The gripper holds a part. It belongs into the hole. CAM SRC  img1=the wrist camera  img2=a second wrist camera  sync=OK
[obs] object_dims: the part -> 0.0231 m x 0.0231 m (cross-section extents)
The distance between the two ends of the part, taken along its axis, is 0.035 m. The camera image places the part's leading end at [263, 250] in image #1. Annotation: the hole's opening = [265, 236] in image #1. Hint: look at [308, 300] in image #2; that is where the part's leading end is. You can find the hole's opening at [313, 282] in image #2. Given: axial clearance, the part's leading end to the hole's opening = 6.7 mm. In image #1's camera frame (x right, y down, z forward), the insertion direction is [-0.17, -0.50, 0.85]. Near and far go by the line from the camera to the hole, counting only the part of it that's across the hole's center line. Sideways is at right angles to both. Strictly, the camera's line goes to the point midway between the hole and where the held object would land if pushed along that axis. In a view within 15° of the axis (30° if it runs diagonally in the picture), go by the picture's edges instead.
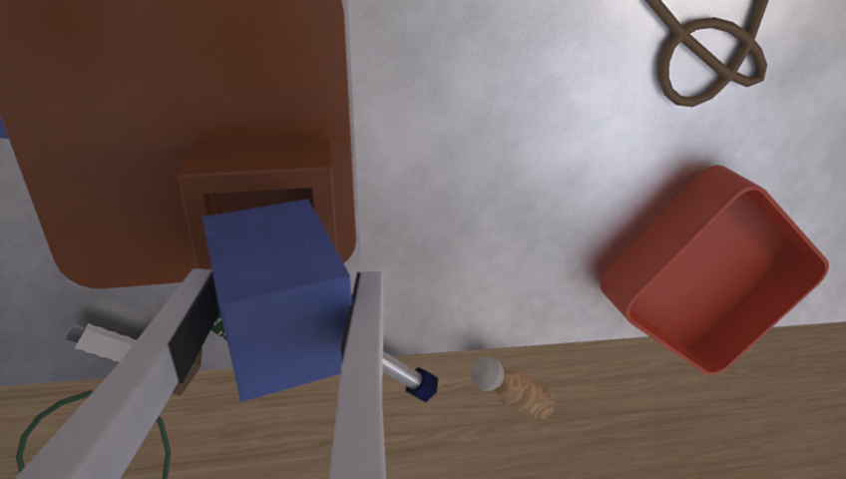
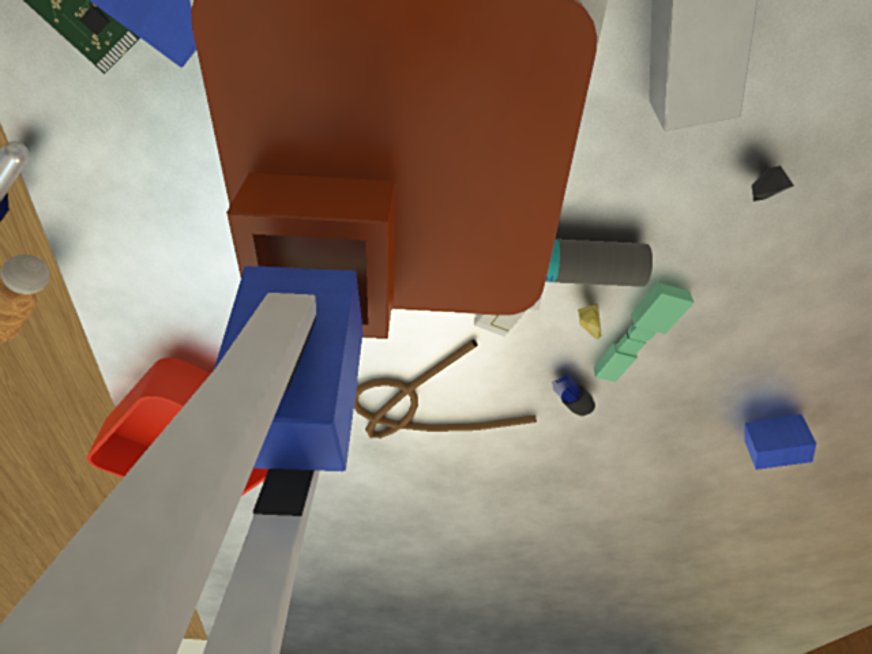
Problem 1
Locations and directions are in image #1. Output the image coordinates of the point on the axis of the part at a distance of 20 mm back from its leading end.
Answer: [279, 297]

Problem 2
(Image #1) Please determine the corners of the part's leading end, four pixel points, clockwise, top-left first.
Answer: [205, 217], [305, 200], [314, 279], [223, 299]

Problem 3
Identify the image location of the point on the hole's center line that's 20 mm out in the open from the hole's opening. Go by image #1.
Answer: [259, 282]

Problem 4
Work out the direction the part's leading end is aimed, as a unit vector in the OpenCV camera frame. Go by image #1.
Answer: [-0.39, -0.46, 0.80]

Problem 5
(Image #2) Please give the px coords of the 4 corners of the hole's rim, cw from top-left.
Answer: [252, 233], [365, 240], [368, 325], [268, 319]

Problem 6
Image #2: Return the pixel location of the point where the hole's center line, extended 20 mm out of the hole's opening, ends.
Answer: [296, 340]

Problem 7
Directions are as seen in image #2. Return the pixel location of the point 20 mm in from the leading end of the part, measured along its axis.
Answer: [293, 377]

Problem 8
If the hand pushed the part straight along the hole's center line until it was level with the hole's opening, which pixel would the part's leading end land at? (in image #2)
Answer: [314, 282]

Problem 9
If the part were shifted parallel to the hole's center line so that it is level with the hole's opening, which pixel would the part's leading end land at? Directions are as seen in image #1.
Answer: [265, 236]

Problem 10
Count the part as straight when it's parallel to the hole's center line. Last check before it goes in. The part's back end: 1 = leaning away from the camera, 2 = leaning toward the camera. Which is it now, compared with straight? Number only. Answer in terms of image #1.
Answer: 2

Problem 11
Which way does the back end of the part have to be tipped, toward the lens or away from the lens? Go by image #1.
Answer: Away from the lens

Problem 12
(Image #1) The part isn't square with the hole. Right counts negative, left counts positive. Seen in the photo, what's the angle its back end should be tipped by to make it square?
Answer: 13°

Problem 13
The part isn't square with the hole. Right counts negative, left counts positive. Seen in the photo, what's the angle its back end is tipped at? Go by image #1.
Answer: -13°

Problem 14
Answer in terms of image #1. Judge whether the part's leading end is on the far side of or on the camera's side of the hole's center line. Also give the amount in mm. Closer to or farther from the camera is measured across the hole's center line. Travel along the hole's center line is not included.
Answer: 0 mm

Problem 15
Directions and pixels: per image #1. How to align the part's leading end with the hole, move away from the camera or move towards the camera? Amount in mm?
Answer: 0 mm

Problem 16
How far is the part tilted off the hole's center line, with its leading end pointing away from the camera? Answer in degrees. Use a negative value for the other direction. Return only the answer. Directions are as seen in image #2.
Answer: -12

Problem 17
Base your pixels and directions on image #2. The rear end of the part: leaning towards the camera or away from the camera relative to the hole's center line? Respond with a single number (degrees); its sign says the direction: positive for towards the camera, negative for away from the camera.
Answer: -12

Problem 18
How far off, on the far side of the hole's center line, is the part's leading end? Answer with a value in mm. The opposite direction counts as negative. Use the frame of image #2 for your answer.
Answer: 0
